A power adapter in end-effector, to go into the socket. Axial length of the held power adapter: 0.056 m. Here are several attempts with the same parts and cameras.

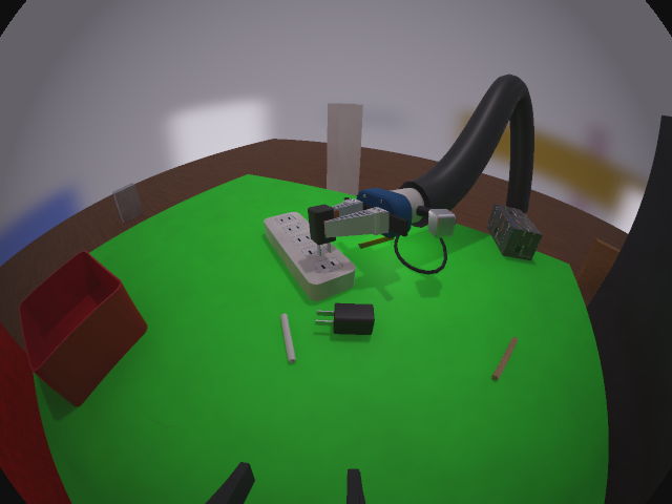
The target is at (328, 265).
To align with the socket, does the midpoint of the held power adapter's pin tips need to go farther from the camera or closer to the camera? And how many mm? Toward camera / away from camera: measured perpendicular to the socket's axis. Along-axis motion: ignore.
closer, 10.6 mm
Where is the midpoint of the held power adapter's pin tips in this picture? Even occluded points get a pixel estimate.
(324, 253)
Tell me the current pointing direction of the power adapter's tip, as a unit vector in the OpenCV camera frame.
[0.06, 0.90, 0.44]

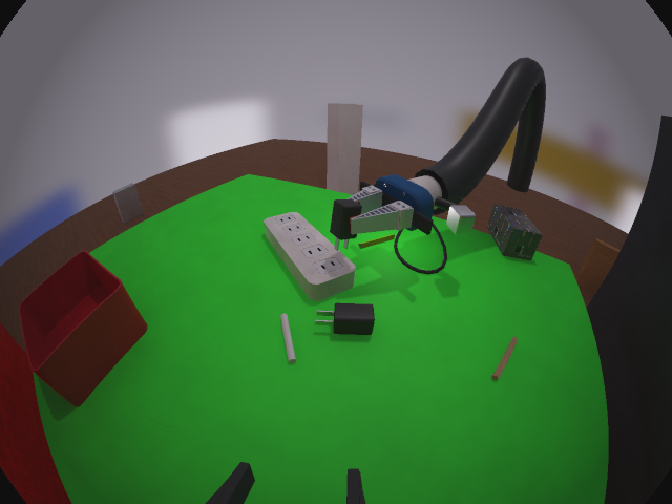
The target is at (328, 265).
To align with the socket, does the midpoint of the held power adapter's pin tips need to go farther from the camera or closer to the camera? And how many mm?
closer, 7.9 mm
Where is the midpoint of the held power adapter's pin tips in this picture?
(340, 249)
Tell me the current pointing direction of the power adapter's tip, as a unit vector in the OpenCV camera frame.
[-0.13, 0.88, 0.46]

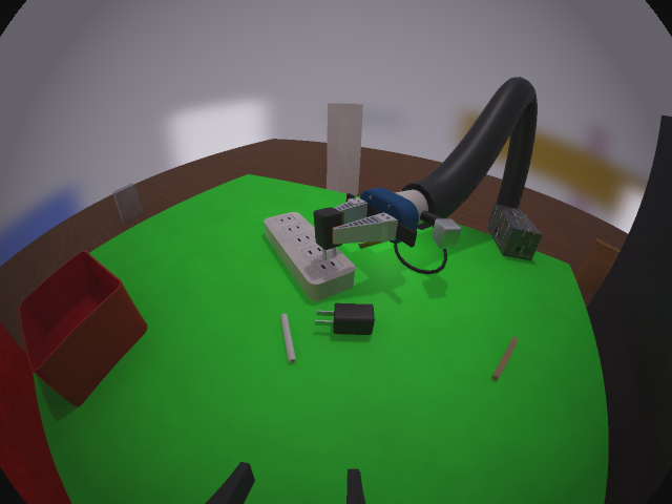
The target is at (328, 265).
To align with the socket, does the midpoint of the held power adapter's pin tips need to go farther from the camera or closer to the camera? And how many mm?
closer, 1.0 mm
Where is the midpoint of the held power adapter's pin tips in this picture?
(329, 257)
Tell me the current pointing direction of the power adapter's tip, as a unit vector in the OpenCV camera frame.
[0.03, 0.88, 0.47]

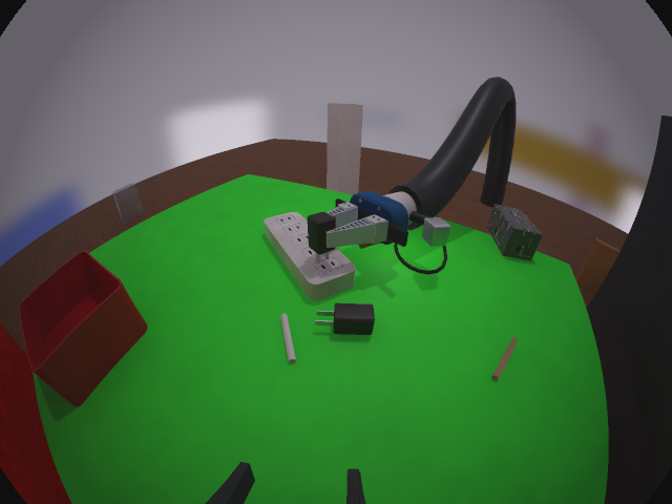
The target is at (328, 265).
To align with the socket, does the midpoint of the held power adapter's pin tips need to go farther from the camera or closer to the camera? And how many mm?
closer, 4.6 mm
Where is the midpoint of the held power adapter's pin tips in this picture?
(322, 260)
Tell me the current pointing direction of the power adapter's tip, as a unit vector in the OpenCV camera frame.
[-0.01, 0.85, 0.52]

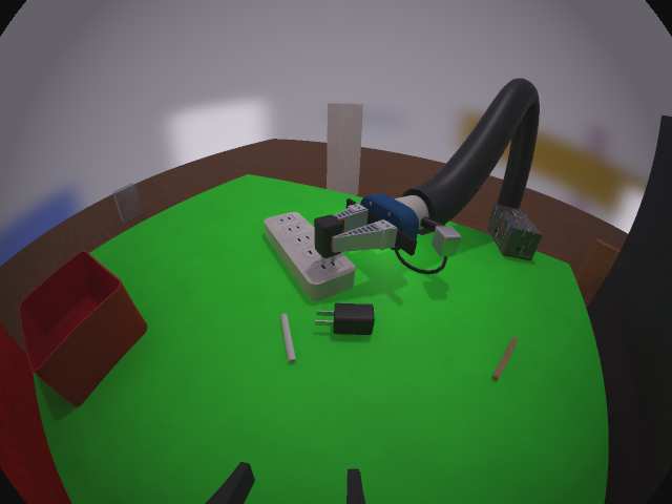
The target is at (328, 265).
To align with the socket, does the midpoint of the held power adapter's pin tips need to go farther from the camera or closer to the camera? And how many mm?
0.0 mm
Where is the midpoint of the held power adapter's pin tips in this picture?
(328, 263)
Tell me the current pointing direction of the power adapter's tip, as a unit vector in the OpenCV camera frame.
[-0.02, 0.82, 0.56]

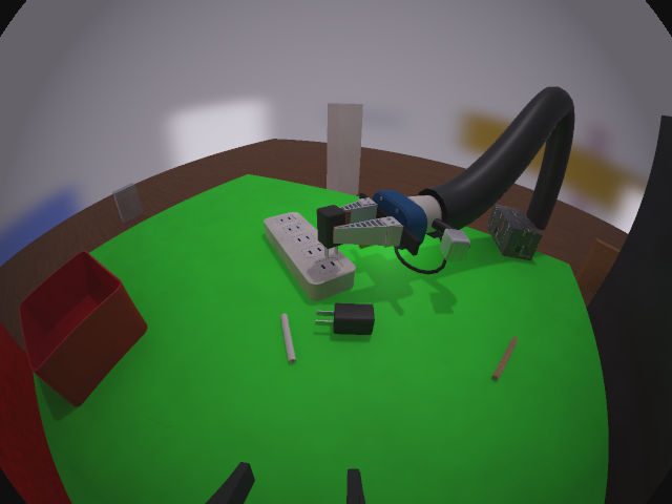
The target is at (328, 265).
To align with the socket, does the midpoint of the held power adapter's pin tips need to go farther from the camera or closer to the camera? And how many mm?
closer, 2.2 mm
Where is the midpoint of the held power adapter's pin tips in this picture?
(331, 255)
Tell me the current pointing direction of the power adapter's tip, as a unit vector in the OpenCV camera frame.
[0.00, 0.84, 0.54]
